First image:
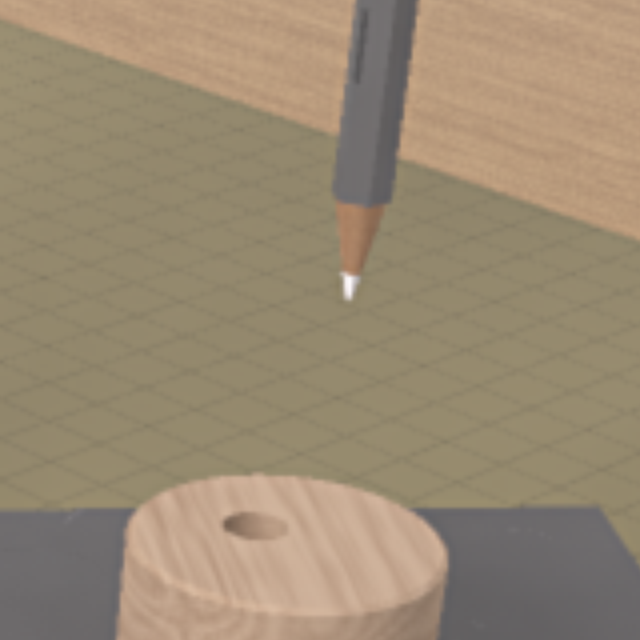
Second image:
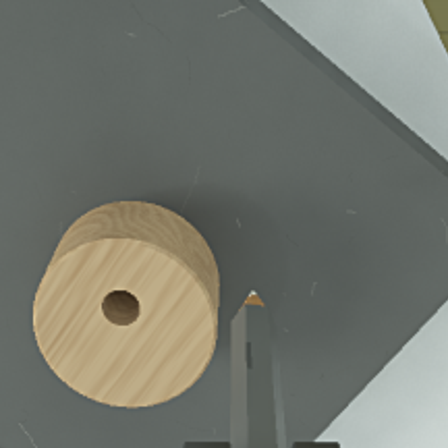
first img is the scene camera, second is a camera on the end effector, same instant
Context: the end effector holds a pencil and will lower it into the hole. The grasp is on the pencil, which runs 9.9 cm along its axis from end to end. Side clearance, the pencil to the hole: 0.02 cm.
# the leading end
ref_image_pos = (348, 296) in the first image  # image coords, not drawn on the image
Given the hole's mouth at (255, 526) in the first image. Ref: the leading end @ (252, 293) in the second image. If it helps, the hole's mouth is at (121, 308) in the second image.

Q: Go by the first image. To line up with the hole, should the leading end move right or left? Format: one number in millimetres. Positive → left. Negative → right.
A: 10.7

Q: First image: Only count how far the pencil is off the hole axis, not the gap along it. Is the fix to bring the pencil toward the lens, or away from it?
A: Toward the lens, 38.3 mm.

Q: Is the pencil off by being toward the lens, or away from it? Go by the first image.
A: Away from the lens, 38.3 mm.

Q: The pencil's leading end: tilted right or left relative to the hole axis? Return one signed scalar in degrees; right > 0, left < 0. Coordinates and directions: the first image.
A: 0
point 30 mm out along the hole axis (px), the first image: (275, 350)
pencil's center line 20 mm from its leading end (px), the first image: (363, 179)
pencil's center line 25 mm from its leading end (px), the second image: (254, 338)
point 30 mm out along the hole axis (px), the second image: (107, 357)
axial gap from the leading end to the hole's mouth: 25.8 mm
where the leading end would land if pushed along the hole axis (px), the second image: (252, 254)
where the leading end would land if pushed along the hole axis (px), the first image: (330, 441)
